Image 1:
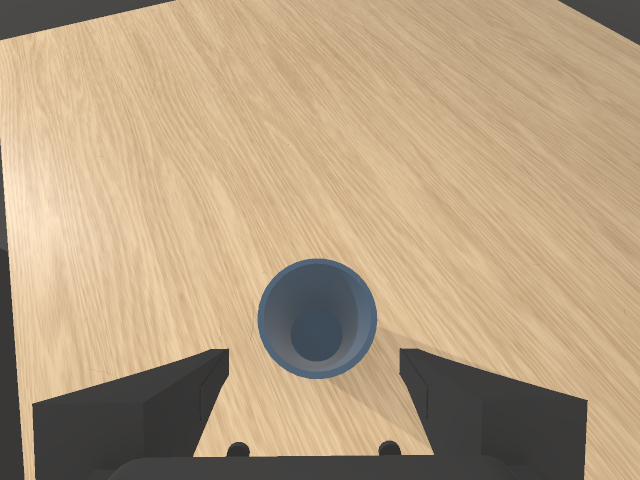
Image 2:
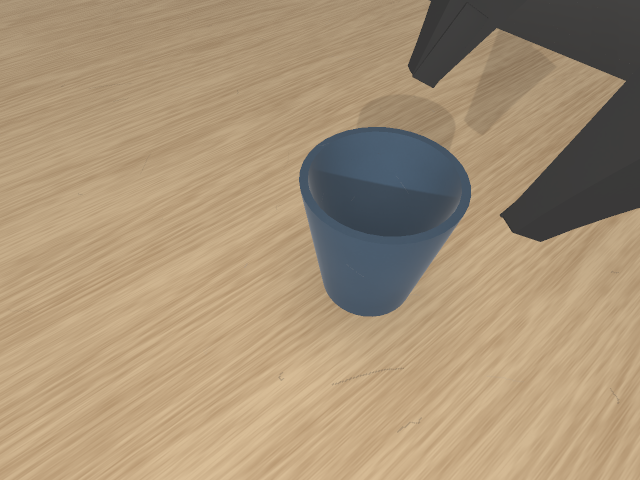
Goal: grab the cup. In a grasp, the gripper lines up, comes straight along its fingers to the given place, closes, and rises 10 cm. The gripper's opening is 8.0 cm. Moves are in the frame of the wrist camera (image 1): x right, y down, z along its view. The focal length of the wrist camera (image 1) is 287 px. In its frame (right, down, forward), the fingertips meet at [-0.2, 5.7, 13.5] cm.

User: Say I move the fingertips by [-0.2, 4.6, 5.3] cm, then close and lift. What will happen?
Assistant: The fingers miss it, and close on air.

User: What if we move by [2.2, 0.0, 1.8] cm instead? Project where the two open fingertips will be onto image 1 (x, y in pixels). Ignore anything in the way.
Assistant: [280, 347] and [430, 346]

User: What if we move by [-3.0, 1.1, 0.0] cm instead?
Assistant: [165, 384] and [336, 383]

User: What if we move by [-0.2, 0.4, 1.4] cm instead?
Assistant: [233, 357] and [387, 357]
